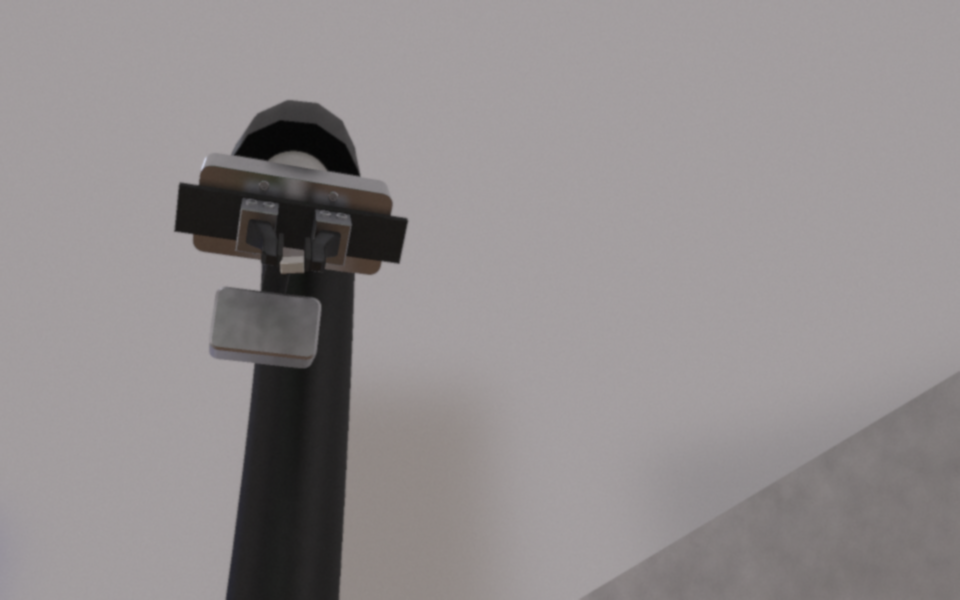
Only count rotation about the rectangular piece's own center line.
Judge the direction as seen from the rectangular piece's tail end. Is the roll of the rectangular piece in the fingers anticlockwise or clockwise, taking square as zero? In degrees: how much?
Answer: 11° clockwise

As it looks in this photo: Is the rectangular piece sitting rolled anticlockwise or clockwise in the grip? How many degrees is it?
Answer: 11° anticlockwise

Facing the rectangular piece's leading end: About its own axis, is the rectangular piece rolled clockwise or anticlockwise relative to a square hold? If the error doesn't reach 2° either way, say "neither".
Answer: anticlockwise
